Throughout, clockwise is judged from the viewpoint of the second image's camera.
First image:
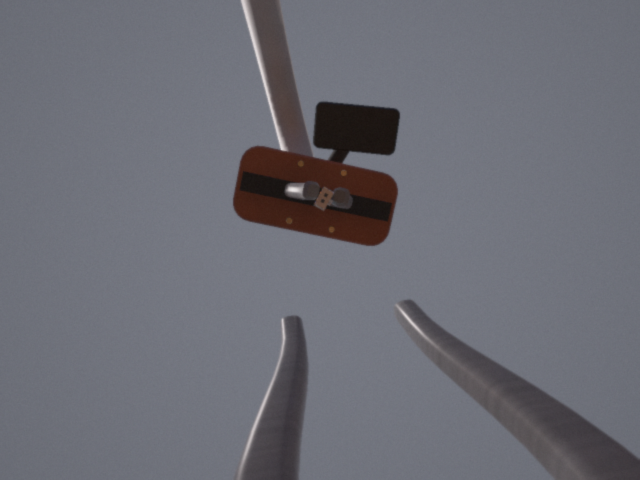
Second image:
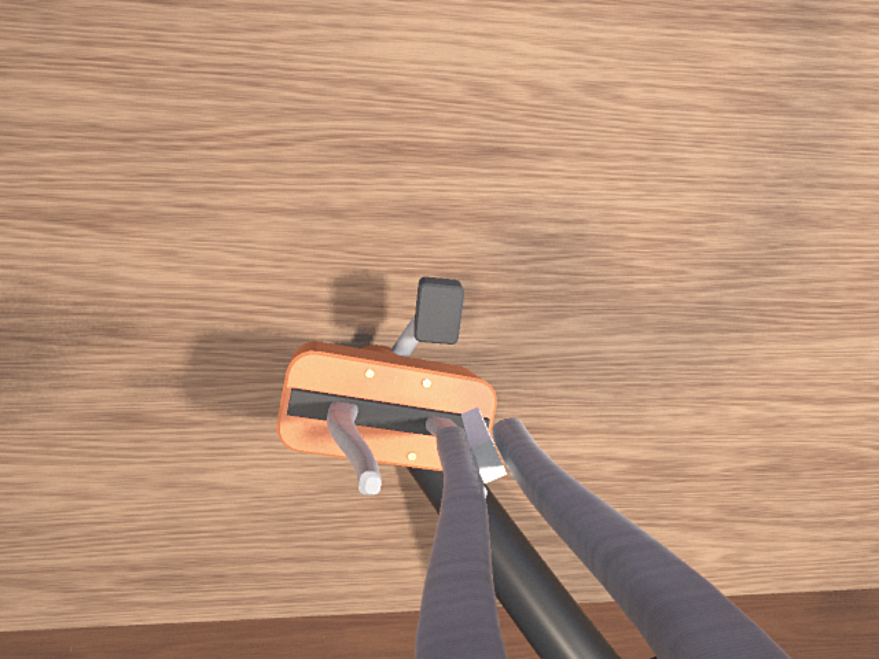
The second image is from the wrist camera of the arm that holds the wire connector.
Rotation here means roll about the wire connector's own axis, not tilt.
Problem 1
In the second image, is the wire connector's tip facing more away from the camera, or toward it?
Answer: away
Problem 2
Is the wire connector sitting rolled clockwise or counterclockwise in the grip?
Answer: counterclockwise
